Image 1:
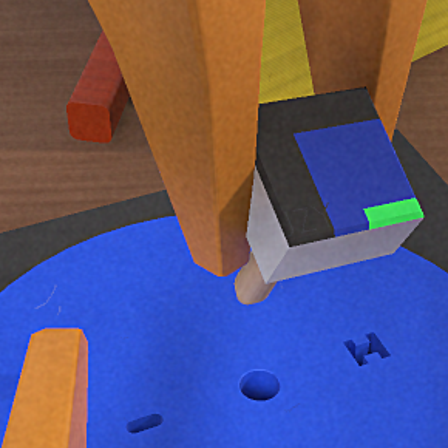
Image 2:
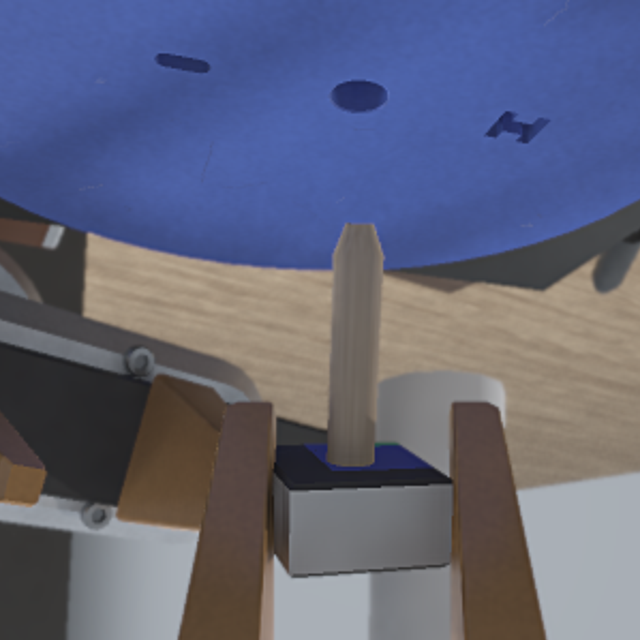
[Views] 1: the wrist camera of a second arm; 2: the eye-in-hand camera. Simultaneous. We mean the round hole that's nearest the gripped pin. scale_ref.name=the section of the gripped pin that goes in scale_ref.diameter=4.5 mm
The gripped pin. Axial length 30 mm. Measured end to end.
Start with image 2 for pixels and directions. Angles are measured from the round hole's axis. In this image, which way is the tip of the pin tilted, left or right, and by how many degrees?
Right, 2 degrees
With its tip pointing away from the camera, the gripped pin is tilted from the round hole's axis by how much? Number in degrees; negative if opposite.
-24
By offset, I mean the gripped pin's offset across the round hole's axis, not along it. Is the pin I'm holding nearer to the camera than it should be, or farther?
It's nearer than it should be.
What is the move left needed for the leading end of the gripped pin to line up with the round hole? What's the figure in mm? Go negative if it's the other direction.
0
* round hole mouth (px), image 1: (259, 384)
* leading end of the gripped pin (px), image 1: (246, 295)
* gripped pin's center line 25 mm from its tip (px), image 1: (314, 187)
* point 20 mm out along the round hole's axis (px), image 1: (264, 272)
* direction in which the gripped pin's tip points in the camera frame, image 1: [-0.30, 0.31, 0.90]
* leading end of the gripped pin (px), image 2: (359, 223)
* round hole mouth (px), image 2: (359, 97)
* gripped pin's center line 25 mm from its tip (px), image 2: (348, 498)
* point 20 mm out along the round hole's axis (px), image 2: (356, 305)
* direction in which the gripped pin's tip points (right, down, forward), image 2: [0.04, -0.96, -0.29]
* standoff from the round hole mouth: 14 mm
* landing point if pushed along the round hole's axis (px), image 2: (361, 77)
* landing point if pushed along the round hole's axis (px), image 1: (244, 370)
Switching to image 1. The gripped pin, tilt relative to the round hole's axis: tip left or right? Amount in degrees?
left, 15°
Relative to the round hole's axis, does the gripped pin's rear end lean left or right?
right
